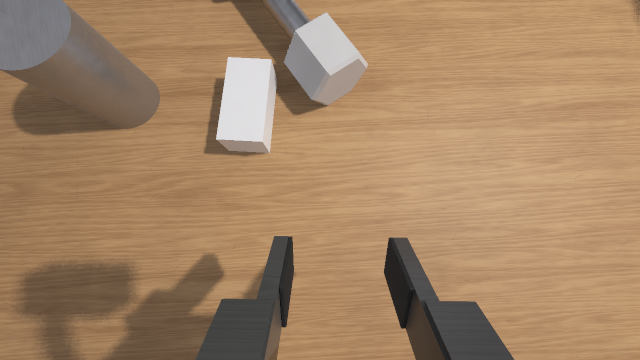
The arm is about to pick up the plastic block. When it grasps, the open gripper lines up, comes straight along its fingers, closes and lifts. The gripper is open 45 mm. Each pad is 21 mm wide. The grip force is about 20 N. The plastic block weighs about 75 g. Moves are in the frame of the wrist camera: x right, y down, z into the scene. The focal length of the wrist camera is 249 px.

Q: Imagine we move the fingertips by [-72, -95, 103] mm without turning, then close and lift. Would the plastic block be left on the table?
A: No

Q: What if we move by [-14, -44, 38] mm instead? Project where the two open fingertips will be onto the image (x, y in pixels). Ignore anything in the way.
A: [277, 167] and [347, 168]

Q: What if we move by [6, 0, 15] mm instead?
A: [307, 245] and [389, 246]

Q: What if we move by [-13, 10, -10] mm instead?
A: [262, 284] and [363, 285]

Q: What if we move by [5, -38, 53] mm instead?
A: [309, 176] and [373, 177]
